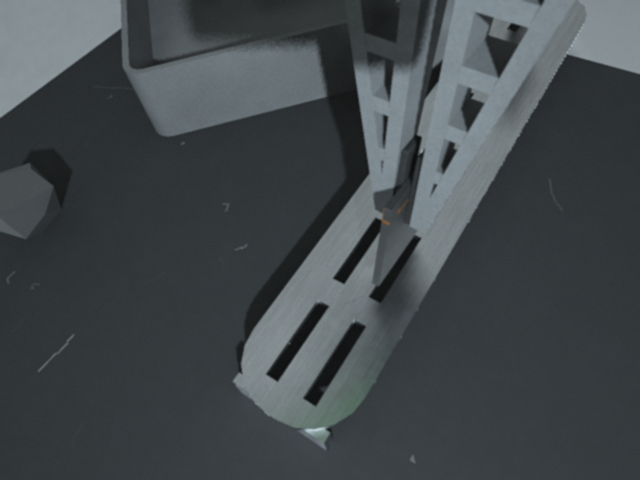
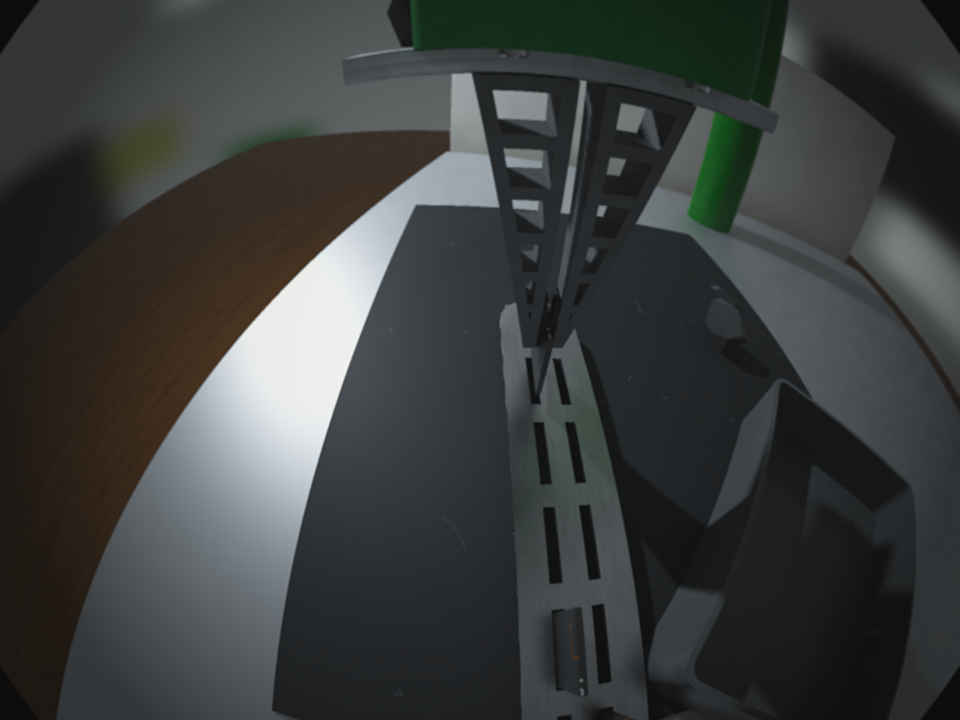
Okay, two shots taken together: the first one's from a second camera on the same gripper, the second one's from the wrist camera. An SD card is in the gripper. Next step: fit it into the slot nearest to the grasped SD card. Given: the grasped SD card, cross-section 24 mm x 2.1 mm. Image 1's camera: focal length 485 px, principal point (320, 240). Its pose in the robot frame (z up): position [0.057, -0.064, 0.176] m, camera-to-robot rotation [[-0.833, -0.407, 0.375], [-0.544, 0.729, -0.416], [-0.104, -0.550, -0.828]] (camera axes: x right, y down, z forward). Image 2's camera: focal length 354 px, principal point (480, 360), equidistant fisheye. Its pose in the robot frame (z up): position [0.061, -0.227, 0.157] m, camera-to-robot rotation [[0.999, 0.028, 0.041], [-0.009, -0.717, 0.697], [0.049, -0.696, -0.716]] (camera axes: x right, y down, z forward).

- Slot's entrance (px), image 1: (395, 266)
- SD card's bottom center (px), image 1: (395, 256)
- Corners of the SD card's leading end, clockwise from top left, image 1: (411, 228), (417, 231), (378, 287), (371, 283)
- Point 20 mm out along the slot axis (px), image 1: (397, 228)
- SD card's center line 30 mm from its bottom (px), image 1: (410, 184)
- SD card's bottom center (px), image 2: (535, 368)
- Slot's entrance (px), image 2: (532, 379)
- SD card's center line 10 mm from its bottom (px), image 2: (538, 353)
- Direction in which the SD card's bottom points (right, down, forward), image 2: [0.00, 0.61, 0.79]
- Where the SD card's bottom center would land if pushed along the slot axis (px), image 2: (533, 379)
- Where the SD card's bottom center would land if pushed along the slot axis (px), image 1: (395, 267)

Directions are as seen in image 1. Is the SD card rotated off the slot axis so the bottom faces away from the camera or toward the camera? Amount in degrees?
Toward, 5 degrees

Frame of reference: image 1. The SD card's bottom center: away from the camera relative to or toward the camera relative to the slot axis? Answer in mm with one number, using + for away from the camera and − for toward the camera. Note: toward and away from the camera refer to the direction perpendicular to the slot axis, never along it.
0
